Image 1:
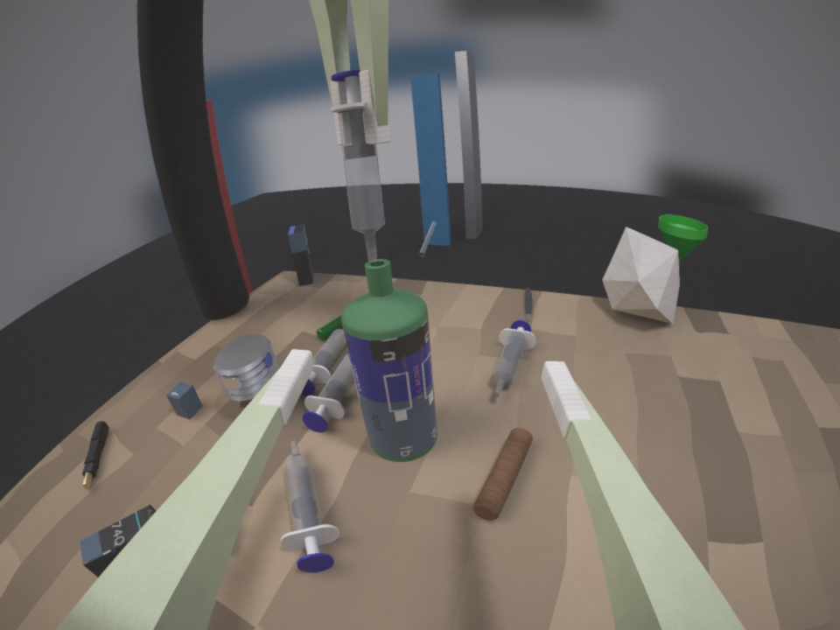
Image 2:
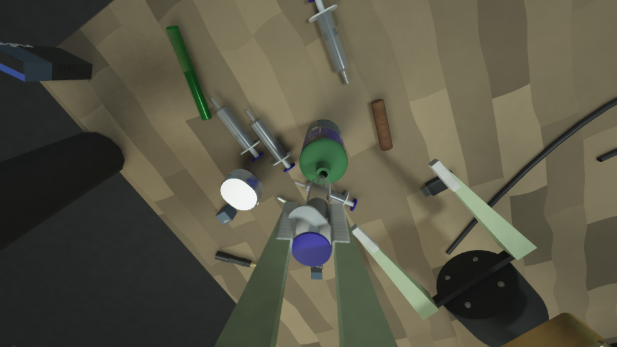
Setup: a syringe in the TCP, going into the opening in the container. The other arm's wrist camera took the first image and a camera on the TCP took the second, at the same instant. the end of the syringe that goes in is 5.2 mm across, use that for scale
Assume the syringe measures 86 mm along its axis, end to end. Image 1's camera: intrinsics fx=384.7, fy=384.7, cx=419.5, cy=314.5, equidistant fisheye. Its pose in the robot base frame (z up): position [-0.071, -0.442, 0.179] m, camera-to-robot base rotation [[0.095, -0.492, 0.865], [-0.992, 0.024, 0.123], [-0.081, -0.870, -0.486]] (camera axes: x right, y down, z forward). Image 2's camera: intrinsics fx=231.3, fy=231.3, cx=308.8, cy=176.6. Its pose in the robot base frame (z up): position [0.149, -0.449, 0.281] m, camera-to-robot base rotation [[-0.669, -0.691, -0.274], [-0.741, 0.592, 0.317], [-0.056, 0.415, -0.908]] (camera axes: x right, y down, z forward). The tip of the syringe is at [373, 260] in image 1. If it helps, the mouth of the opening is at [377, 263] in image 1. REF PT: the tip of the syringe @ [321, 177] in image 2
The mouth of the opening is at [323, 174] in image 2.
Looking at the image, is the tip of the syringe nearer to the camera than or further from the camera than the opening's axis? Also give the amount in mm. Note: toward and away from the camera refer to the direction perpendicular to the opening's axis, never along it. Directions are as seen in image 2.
Further, 1.4 mm
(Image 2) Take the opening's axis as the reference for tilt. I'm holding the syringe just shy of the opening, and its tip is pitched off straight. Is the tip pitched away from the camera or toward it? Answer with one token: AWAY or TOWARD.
AWAY
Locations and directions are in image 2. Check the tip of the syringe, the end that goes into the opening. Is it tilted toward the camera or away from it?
Away from it
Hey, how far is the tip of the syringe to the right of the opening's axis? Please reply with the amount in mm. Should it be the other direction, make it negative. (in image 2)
-1.1
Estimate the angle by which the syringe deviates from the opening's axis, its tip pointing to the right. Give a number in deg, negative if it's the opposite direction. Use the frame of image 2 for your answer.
+2.8
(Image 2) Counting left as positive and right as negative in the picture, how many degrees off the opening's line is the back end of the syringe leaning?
2.8°
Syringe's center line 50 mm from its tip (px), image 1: [359, 152]
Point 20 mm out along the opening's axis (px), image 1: [371, 222]
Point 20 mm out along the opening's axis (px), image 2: [323, 186]
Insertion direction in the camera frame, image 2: [0.06, -0.42, 0.91]
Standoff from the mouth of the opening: 1.9 mm
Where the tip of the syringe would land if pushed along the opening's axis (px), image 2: [321, 176]
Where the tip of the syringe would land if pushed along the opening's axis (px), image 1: [373, 264]
